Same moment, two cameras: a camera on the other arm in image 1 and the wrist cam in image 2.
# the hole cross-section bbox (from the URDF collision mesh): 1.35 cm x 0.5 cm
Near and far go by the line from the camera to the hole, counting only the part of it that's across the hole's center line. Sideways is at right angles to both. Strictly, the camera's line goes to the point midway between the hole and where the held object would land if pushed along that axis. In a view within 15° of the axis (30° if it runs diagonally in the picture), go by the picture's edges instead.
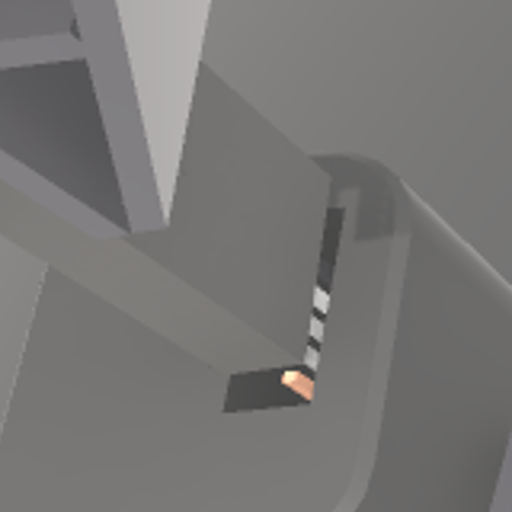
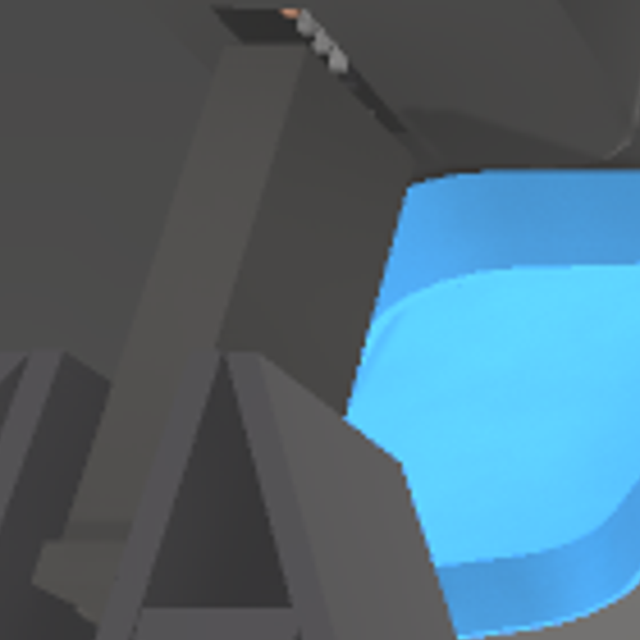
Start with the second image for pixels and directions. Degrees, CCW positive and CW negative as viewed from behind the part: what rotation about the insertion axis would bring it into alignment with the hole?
-2°

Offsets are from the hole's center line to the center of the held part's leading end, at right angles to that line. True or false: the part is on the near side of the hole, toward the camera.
False

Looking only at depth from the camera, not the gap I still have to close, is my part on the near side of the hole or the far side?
It's on the far side.

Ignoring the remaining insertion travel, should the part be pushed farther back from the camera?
No.

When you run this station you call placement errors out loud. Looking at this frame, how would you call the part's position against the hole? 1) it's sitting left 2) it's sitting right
2
